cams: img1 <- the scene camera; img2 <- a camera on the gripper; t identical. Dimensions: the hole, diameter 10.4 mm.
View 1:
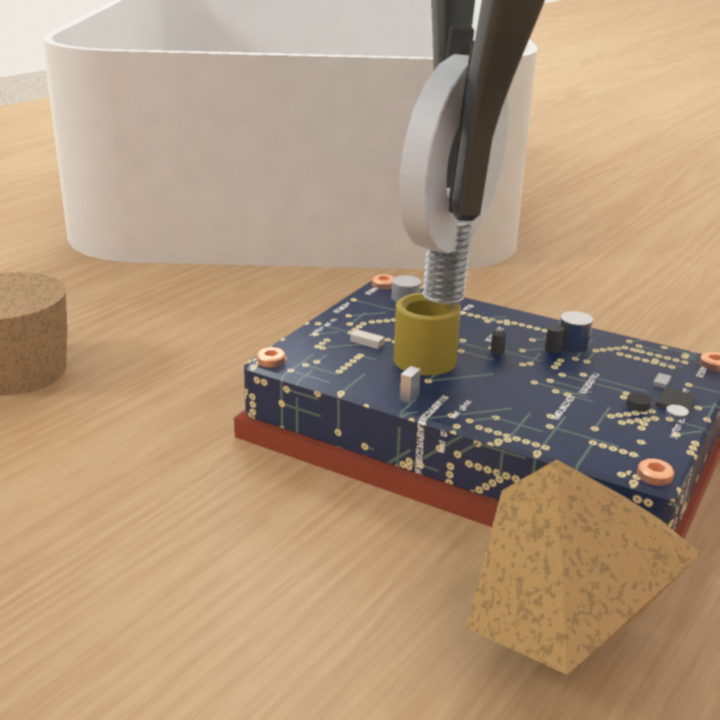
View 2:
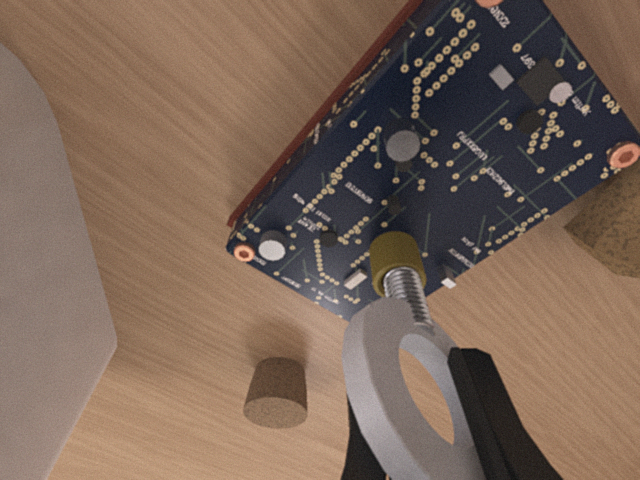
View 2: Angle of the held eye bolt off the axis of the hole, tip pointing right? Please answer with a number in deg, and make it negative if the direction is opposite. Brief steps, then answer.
Tip at (401, 279)
30 mm back along its center line: (424, 377)
If it were straight, that would be at (421, 379)
The difference has a component of 2.4 px right
At about 4.83 px/mm, that's 2.4 / 4.83 = 0.5 mm
Its rear end leans asin(0.5 / 30) = 1° that way, so its tip points left
Answer: -1
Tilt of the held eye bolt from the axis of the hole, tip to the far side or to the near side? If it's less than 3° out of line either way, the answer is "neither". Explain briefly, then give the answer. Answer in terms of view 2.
Tip at (401, 279)
30 mm back along its center line: (424, 377)
If it were straight, that would be at (421, 379)
The difference has a component of 1.6 px to the near side
At about 2.55 px/mm, that's 1.6 / 2.55 = 0.6 mm
Its rear end leans asin(0.6 / 30) = 1° that way, so its tip points to the far side
Answer: neither
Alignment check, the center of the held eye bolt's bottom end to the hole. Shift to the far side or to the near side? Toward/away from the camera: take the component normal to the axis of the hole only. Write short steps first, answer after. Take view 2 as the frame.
View 2: tip at (401, 279), hole at (399, 283)
View 1: tip at (443, 296), hole at (428, 304)
Let g be the gap along the axis, d the offset away from view 2's camera, and s the offset to the right in view 2
s ≈ 0.7 mm
In view 2 it looks -1.1 mm out along the axis: 0.73 g + 0.69 d = -1.1
In view 1 it looks 2.2 mm out along the axis: 0.92 g - 0.2 d - 0.35 s = 2.2
Solving: g = 1.9 mm, d = -3.6 mm
Answer: far side
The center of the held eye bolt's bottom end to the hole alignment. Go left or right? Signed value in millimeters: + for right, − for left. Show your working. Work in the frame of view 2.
Tip at (401, 279), hole at (399, 283)
Gap along the axis ≈ 1.8 mm
Pushed straight in, it lands at (400, 274)
Its miss has a component of 2.5 px right
Scale that way ≈ 3.61 px/mm
Offset = 2.5 / 3.61 = 0.7 mm
Answer: -0.7
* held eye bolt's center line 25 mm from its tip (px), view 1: (453, 192)
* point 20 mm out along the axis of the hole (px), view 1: (433, 222)
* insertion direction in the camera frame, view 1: [-0.02, 0.89, 0.46]
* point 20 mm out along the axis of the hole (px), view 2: (411, 342)
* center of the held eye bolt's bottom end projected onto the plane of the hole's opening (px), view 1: (443, 303)
